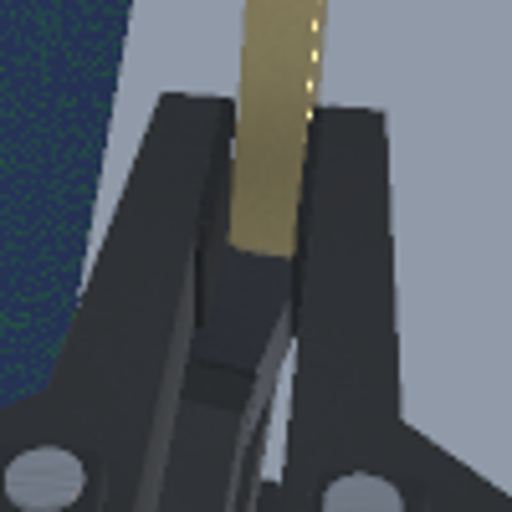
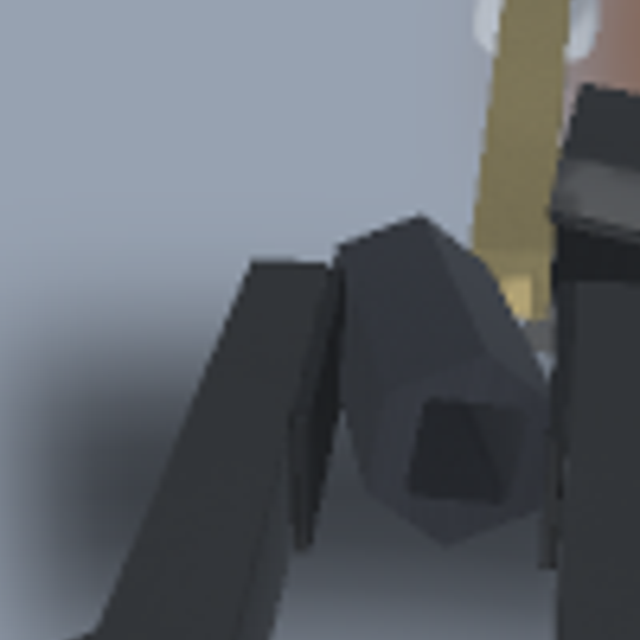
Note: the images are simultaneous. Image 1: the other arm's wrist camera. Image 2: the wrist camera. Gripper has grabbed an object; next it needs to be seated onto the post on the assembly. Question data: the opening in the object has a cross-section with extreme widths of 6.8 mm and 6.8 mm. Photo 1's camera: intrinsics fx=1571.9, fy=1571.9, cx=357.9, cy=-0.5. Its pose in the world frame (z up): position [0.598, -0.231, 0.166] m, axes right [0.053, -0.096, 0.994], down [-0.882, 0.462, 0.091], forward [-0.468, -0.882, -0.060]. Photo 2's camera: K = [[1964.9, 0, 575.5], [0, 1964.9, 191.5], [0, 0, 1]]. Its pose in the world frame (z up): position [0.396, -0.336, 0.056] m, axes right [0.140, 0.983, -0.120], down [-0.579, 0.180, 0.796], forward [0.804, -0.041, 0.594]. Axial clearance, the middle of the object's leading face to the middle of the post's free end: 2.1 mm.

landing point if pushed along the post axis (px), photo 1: [274, 201]
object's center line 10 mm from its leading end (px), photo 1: [233, 311]

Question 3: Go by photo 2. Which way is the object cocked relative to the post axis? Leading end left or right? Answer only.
left

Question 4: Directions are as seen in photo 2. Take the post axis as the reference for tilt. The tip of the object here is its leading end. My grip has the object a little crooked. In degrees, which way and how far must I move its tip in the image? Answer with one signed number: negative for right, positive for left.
-13°
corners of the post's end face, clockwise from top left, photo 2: [474, 266], [543, 271], [539, 324], [472, 320]
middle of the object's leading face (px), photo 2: [403, 295]
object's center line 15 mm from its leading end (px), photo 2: [436, 377]
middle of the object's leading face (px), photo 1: [272, 221]
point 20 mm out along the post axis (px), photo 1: [254, 422]

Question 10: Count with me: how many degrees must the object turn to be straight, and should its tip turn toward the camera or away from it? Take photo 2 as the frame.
18 degrees, toward the camera.
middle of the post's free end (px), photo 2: [507, 295]
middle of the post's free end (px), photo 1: [268, 243]
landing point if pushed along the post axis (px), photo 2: [406, 278]
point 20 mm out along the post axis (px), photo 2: [488, 477]

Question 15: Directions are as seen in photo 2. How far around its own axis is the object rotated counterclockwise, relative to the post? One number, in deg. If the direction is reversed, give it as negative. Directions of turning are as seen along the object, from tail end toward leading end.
-11

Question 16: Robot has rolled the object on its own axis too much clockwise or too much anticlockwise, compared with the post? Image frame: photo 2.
clockwise
